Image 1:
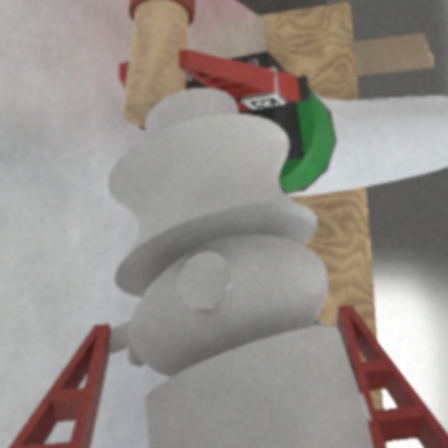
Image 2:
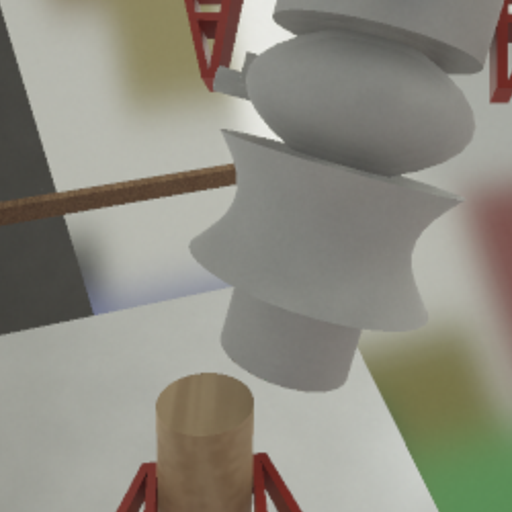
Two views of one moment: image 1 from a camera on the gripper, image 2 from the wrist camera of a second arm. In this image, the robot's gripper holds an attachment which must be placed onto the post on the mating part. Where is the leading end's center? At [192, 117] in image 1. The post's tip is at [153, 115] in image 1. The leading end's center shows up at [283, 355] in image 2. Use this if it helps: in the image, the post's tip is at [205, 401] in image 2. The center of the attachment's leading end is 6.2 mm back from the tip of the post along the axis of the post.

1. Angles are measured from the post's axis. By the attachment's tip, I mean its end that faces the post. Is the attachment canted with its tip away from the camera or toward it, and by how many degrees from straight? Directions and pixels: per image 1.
Tip away from the camera, 11.2°

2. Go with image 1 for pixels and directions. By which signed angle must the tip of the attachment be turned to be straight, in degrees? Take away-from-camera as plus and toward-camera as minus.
-11.2°

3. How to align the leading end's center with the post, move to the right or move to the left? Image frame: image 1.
left

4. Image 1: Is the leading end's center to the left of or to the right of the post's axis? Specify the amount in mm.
12.3 mm right

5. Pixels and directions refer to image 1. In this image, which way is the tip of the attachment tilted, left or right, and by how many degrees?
Left, 11.1 degrees

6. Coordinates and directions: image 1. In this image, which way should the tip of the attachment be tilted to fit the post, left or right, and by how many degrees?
Right, 11.1 degrees

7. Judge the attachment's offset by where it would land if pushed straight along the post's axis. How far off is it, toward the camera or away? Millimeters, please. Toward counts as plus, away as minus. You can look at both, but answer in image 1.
+12.8 mm

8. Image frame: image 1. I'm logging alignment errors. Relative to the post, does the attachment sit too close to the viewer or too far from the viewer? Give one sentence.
It sits too close to the viewer.
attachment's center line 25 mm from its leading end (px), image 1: [207, 188]
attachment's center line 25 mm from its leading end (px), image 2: [315, 246]
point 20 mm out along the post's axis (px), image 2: [205, 311]
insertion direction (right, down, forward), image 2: [-0.02, 0.98, 0.20]
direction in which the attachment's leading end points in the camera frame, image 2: [-0.27, 0.96, 0.09]
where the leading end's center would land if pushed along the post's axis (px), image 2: [282, 380]
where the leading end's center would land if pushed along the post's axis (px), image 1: [192, 99]

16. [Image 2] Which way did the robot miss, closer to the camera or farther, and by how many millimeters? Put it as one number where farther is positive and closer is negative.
+7.2 mm

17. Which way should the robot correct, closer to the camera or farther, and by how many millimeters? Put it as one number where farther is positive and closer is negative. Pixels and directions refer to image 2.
-7.2 mm

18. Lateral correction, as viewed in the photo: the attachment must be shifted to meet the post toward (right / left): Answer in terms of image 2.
Left

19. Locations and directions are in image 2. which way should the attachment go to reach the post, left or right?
left
